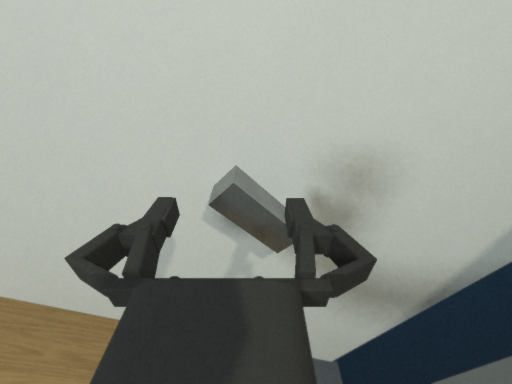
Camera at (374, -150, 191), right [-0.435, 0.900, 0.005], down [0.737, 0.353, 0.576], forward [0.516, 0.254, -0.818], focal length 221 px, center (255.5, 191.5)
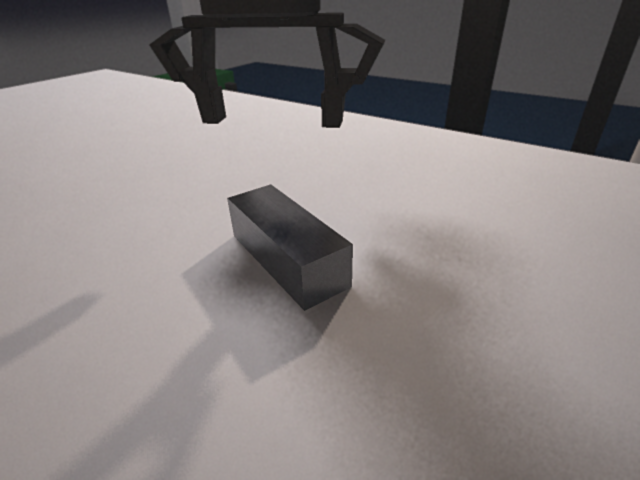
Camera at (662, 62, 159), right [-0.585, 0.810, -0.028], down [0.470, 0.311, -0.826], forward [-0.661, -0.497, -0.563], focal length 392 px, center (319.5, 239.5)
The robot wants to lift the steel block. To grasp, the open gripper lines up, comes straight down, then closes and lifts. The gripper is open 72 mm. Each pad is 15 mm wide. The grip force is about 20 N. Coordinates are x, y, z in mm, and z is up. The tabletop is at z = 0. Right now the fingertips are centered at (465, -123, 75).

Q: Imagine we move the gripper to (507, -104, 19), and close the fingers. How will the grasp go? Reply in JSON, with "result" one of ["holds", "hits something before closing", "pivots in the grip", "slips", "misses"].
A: {"result": "hits something before closing"}

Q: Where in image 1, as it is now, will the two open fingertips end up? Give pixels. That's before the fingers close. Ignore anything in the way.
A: (201, 207) and (274, 207)

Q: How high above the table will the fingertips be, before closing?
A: 19 mm

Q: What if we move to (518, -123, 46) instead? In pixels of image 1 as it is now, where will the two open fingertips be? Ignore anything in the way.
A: (172, 227) and (252, 228)

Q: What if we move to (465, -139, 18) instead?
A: (178, 158) and (261, 159)

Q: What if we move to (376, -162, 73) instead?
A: (142, 26) and (310, 28)

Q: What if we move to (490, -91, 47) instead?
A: (216, 218) and (299, 219)
